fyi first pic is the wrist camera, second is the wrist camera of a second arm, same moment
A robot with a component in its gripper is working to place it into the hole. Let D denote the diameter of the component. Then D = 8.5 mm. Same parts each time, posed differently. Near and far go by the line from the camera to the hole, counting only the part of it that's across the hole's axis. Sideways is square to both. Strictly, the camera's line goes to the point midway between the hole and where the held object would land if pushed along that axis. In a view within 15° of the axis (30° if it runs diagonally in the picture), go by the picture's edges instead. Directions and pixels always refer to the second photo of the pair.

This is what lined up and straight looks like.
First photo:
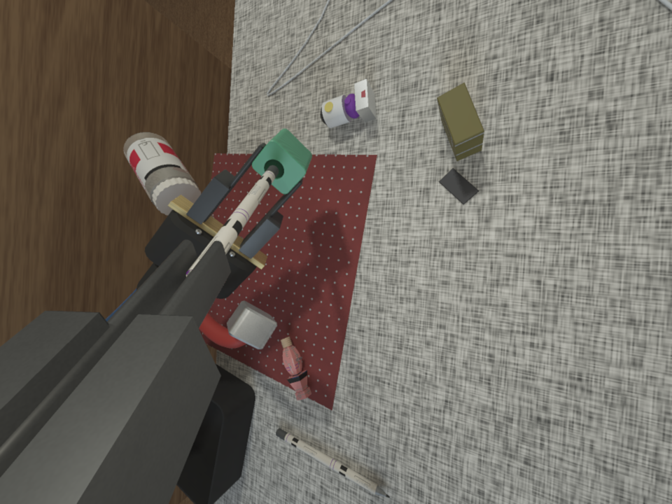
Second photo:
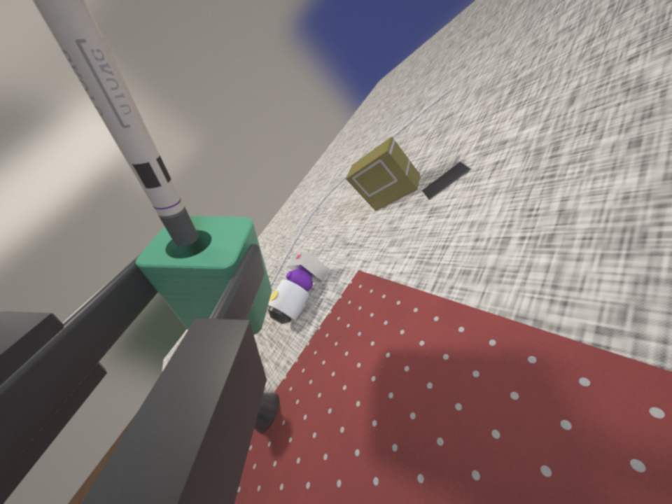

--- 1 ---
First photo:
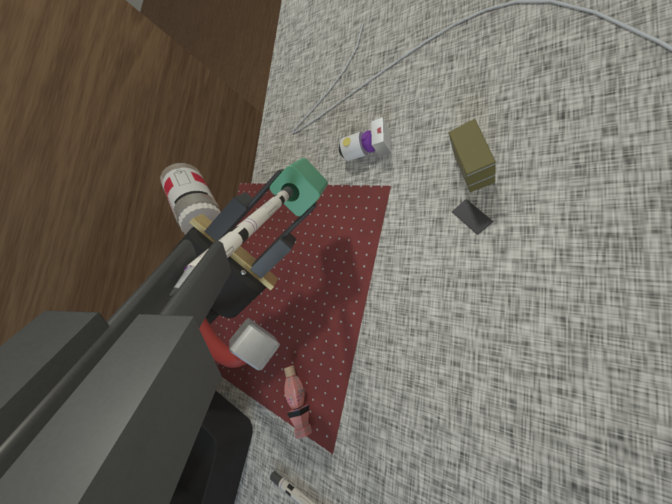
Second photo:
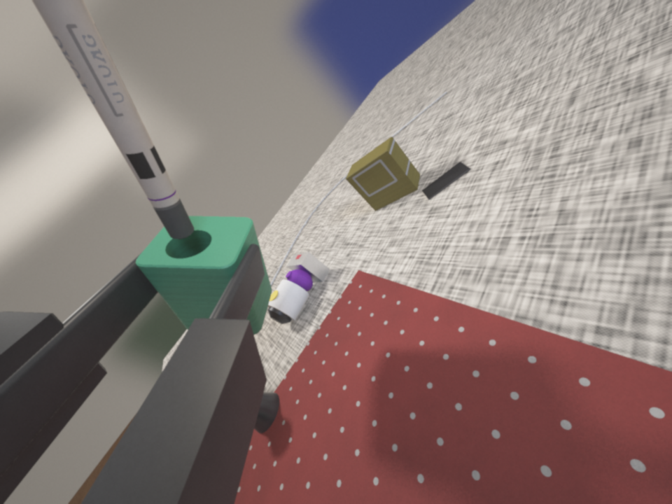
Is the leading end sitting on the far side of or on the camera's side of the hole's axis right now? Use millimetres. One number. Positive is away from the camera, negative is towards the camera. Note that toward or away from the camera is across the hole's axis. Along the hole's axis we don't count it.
1.9

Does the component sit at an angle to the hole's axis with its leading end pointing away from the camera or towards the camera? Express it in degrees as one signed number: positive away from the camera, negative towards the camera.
0

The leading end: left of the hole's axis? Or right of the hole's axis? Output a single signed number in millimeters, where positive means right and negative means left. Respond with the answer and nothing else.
-0.2

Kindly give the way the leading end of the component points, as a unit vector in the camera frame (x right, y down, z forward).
[0.00, 0.73, 0.69]

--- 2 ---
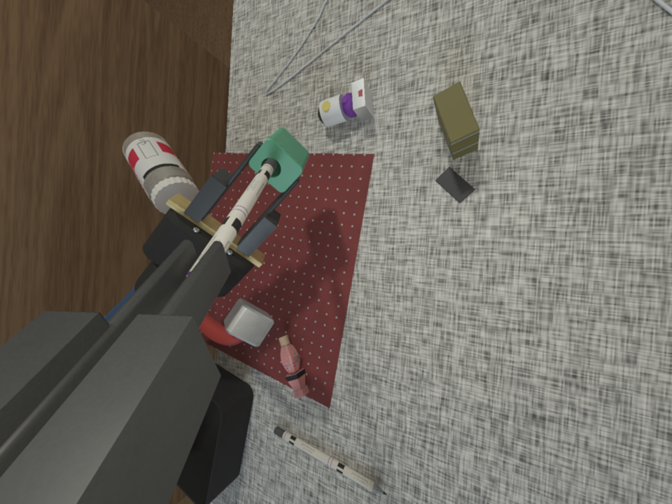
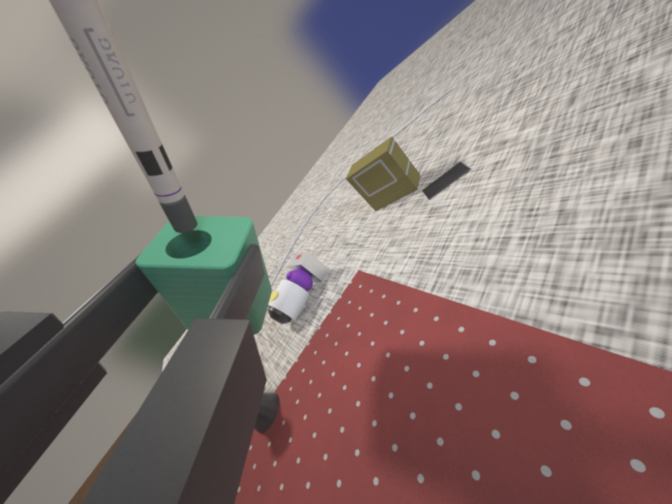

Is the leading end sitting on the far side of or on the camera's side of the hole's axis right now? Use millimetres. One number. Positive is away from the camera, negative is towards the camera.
5.5

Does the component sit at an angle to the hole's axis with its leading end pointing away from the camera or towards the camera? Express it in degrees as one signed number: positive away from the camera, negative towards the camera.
3

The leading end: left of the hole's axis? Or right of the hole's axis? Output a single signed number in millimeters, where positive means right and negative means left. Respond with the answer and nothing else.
1.8

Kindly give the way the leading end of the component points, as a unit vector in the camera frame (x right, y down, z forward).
[-0.03, 0.70, 0.71]

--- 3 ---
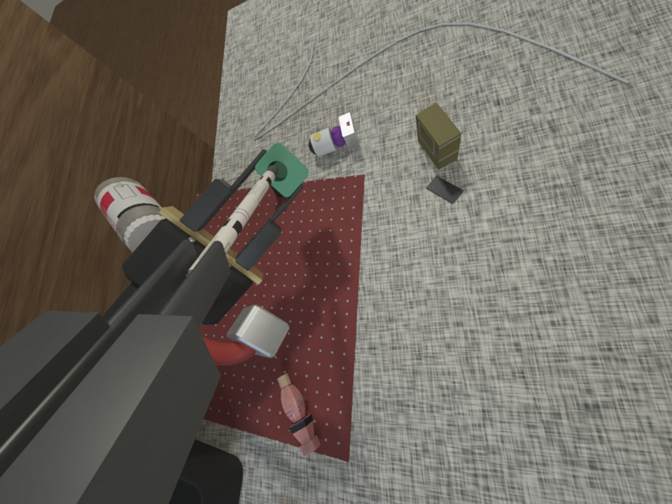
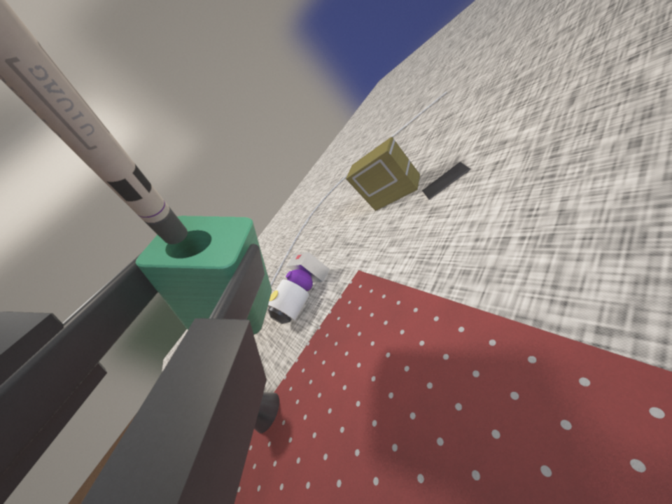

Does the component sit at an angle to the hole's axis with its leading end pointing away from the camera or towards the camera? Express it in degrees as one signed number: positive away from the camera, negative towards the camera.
16

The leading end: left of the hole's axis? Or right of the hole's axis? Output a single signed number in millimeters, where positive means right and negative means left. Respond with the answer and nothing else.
-2.5

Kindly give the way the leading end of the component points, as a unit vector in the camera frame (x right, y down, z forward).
[-0.07, 0.48, 0.87]

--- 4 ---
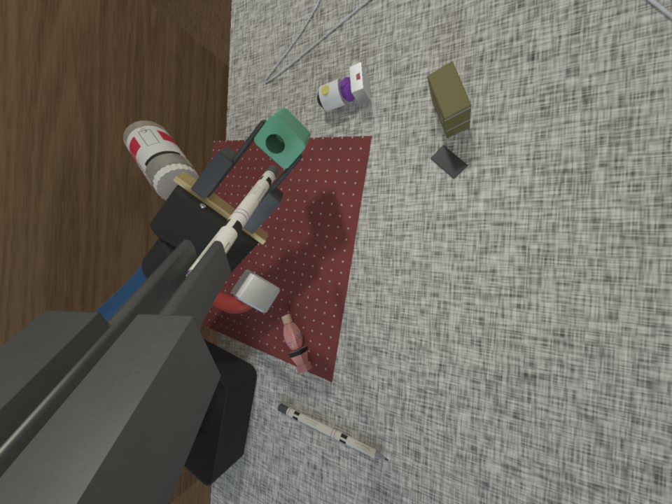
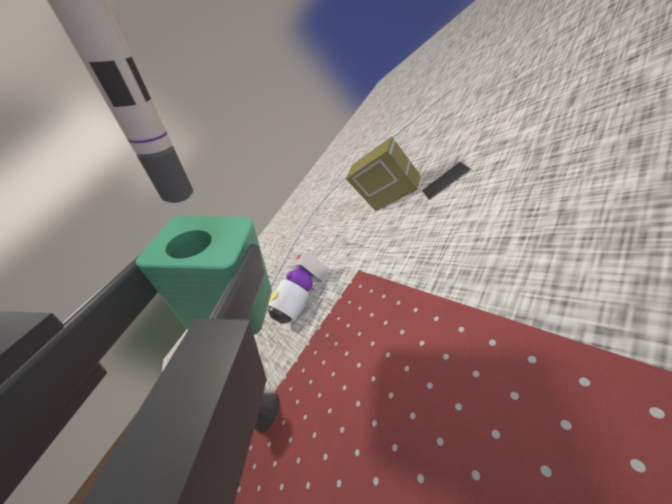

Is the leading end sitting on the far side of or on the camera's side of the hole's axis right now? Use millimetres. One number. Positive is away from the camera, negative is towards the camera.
-13.5

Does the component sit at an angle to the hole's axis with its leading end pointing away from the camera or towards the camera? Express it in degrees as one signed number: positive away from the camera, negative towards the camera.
0

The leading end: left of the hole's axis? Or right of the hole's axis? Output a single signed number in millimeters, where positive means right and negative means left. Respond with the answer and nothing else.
3.7

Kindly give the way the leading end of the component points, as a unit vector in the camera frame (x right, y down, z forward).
[0.02, 0.71, 0.70]

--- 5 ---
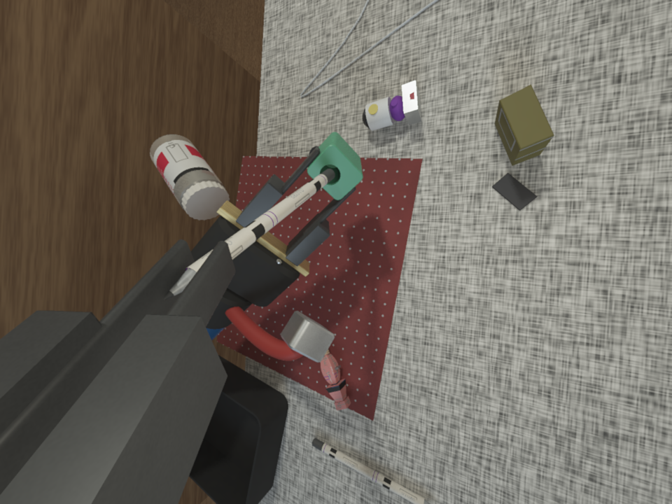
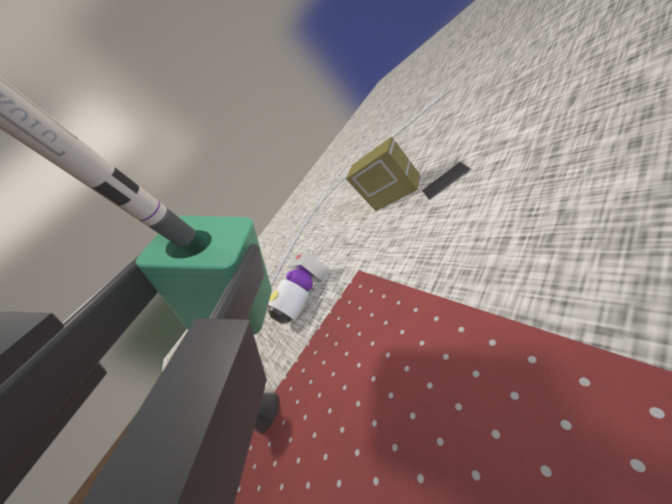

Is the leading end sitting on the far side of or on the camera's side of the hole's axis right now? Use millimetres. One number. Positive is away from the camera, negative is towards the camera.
1.5

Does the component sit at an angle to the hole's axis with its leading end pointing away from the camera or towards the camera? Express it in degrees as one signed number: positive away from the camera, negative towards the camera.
2

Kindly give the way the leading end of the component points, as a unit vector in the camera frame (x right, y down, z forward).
[0.27, 0.50, 0.82]
